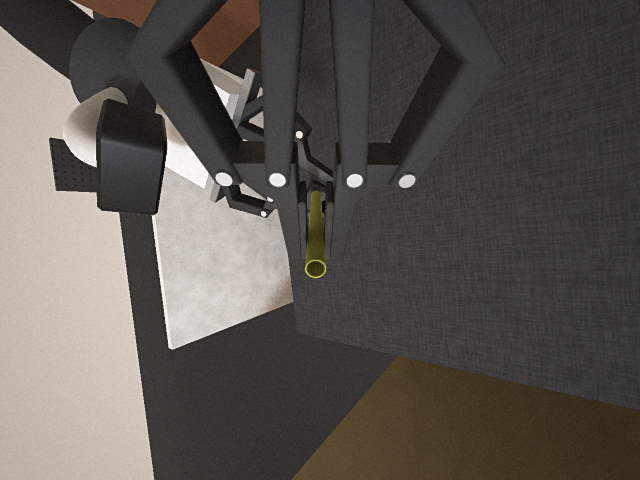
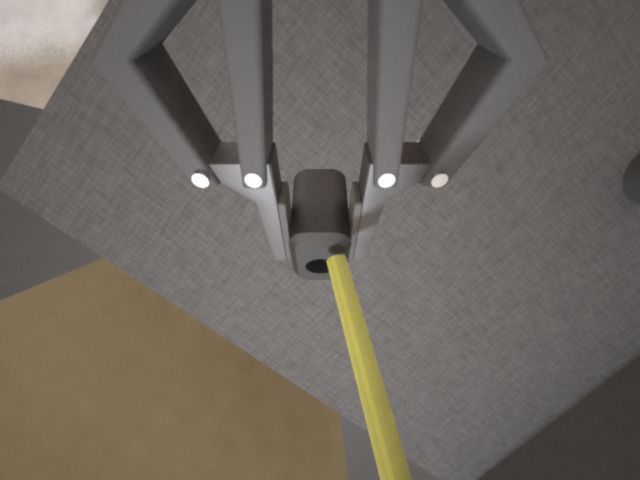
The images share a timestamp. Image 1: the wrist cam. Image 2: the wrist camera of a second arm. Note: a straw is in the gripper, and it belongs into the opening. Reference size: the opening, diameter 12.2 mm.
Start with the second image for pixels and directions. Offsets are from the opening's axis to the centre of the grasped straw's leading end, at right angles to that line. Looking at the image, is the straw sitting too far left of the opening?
No
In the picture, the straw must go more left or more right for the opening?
More left
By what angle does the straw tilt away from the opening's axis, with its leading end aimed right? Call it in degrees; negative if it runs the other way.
-11
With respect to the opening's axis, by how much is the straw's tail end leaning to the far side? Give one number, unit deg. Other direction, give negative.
2
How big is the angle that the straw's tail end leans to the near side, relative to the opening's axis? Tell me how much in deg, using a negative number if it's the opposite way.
-2
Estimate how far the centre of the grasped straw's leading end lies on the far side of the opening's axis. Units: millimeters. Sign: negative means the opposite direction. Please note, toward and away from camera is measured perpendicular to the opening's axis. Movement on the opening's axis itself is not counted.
-11.7
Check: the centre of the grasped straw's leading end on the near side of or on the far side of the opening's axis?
Near side
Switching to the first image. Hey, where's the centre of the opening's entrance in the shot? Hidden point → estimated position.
(327,207)
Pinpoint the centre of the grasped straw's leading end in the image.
(316,195)
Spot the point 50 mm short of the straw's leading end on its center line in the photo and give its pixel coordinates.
(315,219)
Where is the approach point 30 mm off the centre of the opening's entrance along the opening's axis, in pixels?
(323,228)
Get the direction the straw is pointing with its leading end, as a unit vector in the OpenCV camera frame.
[-0.01, -0.41, 0.91]
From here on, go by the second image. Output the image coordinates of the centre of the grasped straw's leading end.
(336,259)
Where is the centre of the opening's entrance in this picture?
(320,266)
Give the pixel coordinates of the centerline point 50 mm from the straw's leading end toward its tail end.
(383,433)
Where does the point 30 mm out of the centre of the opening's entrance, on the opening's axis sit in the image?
(320,346)
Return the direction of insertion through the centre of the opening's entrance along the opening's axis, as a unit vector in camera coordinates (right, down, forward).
[0.00, -0.82, 0.57]
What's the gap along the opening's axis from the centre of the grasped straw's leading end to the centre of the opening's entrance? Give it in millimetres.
3.6 mm
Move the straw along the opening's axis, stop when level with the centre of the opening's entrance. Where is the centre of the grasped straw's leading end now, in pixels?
(335,251)
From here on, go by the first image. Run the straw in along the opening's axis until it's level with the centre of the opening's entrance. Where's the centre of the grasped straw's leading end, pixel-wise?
(316,193)
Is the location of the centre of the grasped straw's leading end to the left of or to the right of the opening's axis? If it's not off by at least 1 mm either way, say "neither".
Left
